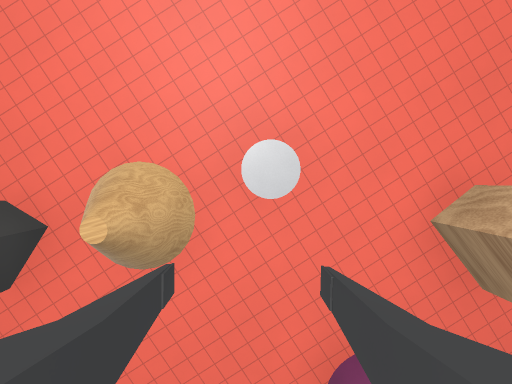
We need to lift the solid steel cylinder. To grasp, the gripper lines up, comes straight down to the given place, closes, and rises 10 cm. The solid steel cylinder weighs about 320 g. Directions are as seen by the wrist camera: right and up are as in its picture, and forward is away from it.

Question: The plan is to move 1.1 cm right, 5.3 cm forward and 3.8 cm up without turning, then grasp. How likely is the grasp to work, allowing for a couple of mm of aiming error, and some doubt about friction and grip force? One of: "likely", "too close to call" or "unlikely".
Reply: unlikely

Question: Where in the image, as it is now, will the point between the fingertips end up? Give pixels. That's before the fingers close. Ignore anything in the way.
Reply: (266, 199)

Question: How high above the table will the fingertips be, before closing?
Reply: 1.7 cm
